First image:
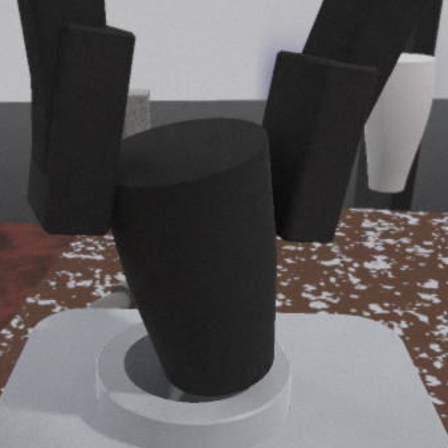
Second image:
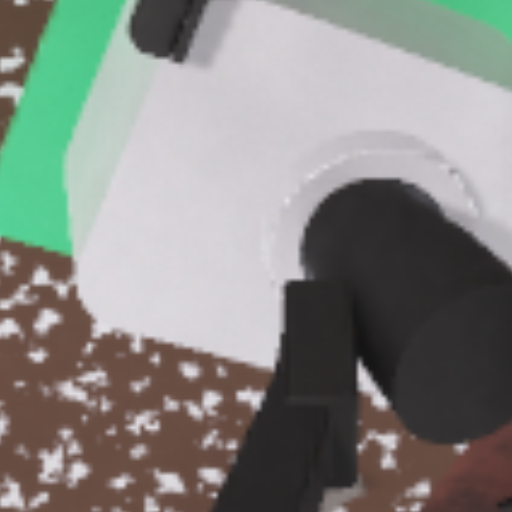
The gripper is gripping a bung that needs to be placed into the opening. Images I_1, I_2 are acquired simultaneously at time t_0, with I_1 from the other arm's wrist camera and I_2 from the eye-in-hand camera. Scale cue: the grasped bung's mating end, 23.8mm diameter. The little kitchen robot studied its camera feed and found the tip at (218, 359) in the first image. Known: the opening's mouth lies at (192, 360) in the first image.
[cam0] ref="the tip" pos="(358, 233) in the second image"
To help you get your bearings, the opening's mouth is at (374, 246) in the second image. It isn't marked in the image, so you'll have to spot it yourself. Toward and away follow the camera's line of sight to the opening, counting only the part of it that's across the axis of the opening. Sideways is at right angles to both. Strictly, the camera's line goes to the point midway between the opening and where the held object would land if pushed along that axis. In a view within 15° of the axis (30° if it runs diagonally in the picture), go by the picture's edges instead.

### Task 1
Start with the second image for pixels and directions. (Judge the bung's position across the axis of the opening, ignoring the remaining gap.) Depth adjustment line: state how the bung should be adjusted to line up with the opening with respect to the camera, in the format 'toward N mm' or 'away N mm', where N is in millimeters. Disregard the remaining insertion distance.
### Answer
away 4.7 mm
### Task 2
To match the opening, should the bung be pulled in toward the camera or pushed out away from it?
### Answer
Pushed out
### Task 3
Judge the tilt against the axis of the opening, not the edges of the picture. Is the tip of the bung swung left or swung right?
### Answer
It's swung left.
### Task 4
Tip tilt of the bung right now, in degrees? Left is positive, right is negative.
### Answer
+10.2°
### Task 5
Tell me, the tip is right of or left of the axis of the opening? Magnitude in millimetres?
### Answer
left, 1.4 mm
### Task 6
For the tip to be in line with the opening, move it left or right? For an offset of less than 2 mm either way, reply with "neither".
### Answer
neither
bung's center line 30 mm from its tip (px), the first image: (188, 200)
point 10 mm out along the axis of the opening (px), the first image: (192, 310)
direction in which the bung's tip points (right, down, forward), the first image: [0.20, 0.85, 0.48]
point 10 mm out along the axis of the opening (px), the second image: (391, 279)
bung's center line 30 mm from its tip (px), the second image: (450, 335)
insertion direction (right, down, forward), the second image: [-0.18, -0.53, 0.83]
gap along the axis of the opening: 1.9 mm
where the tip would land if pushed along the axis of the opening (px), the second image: (355, 227)
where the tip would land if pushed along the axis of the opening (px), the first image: (218, 368)
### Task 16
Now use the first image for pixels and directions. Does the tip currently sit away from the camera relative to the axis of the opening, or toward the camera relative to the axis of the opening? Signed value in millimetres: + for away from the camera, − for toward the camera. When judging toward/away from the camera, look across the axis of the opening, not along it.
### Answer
-2.2
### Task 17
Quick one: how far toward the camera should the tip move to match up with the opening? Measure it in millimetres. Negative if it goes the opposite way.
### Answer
-2.2
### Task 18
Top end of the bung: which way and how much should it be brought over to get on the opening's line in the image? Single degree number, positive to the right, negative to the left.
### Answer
9.8°
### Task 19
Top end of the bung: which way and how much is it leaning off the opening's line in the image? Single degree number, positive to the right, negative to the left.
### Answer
-9.8°
